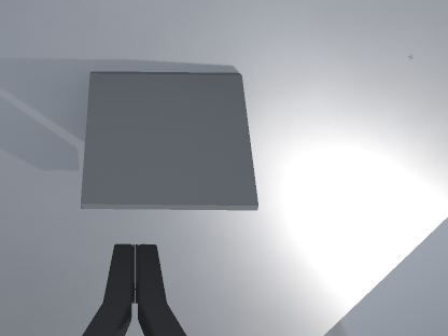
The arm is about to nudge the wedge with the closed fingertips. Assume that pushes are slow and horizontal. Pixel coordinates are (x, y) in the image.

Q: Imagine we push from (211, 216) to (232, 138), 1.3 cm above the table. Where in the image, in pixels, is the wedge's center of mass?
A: (165, 140)

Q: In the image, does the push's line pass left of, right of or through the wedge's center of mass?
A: Right of it

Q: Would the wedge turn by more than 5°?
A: Yes
